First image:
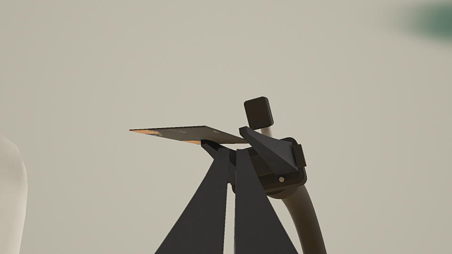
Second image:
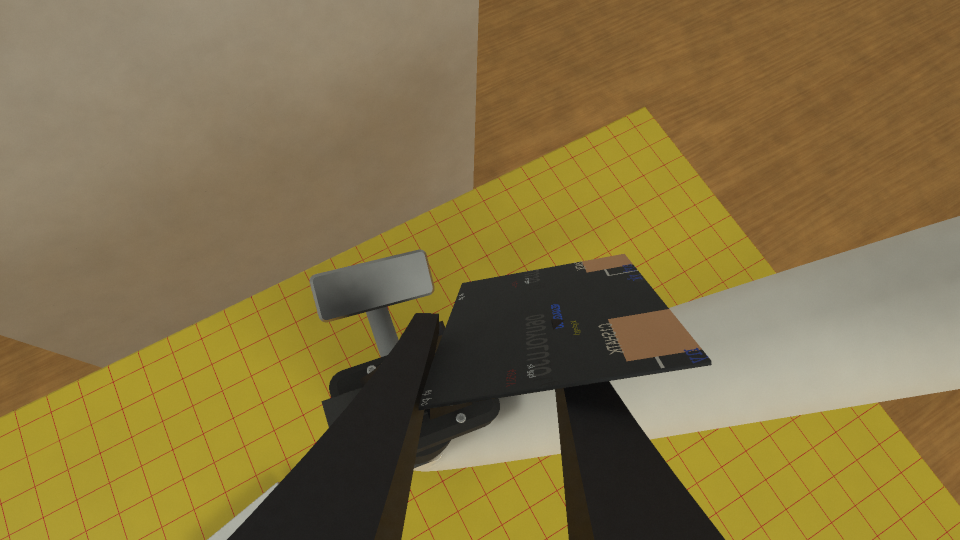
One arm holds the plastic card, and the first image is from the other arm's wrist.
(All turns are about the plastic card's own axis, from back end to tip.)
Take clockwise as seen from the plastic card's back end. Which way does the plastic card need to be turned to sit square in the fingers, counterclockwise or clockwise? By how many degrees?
13.7 degrees clockwise

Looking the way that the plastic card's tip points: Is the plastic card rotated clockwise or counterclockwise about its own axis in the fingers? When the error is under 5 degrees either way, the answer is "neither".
Counterclockwise

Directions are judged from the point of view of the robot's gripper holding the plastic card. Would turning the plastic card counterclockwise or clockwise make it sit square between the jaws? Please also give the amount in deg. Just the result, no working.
13.7 degrees clockwise

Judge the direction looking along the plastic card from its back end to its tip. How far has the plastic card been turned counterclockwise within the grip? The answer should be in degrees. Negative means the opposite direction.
13.7
